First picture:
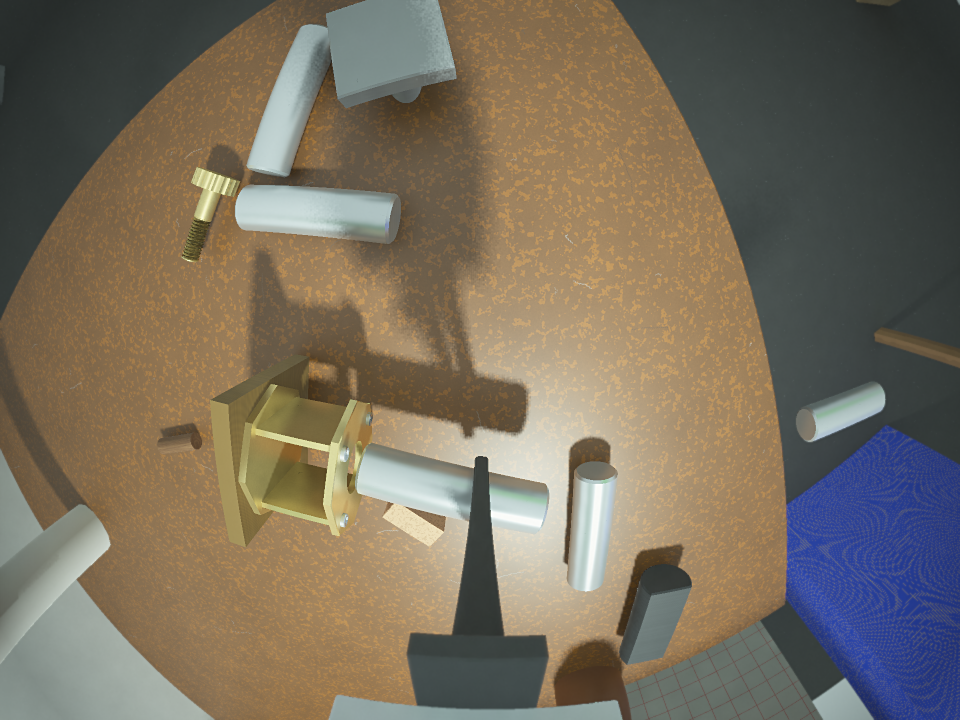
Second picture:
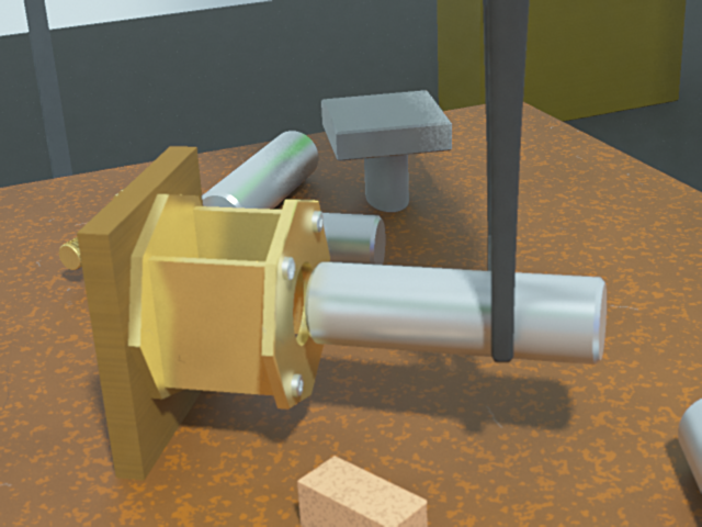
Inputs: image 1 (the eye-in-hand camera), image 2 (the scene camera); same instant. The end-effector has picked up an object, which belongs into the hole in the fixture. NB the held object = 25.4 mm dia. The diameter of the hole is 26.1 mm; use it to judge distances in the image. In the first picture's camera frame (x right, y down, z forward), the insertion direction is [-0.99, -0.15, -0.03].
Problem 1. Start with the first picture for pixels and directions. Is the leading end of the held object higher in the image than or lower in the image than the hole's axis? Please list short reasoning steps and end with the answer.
Tip at x=362, y=467, hole at x=355, y=467
Gap along the axis ≈ 3.9 mm
Pushed straight in, it lands at x=355, y=465
Its miss has a component of 1.7 px toward the top of the picture
Scale that way ≈ 2.07 px/mm
Offset = 1.7 / 2.07 = 0.8 mm
Final answer: Higher
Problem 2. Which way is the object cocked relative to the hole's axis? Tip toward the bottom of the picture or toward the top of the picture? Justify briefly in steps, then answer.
Tip at x=362, y=467
50 mm back along its center line: x=465, y=493
If it were straight, that would be at x=467, y=485
The difference has a component of 8.7 px toward the bottom of the picture
At about 2.1 px/mm, that's 8.7 / 2.1 = 4.1 mm
Its back end leans asin(4.1 / 50) = 5° that way, so its tip points toward the top of the picture
Final answer: Up
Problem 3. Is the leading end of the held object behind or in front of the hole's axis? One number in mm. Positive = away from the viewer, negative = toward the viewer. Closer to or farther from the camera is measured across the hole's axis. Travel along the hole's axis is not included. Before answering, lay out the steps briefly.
The first picture: tip at x=362, y=467, hole at x=355, y=467
The second picture: tip at x=317, y=302, hole at x=304, y=303
Let g be the gap along the axis, d the offset away from the first picture's camera, and s the offset downward in the first picture
s ≈ -0.8 mm
In the first picture it looks 3.6 mm out along the axis: 0.97 g + 0.23 d = 3.6
In the second picture it looks -0.5 mm across the axis (down is positive): 1.0 d - 0.06 s = -0.5
Solving: g = 3.8 mm, d = -0.5 mm
Final answer: -0.5
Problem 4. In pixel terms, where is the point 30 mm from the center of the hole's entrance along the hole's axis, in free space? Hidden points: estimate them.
x=416, y=478
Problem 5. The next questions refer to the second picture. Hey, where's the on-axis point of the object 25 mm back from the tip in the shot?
x=394, y=307
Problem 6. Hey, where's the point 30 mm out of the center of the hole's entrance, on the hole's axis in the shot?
x=399, y=309
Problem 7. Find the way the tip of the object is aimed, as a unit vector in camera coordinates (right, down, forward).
[-0.95, -0.05, 0.29]
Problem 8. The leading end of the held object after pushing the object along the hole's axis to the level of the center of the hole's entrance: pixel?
x=305, y=301
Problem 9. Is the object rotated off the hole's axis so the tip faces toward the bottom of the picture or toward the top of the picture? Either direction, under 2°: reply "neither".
neither
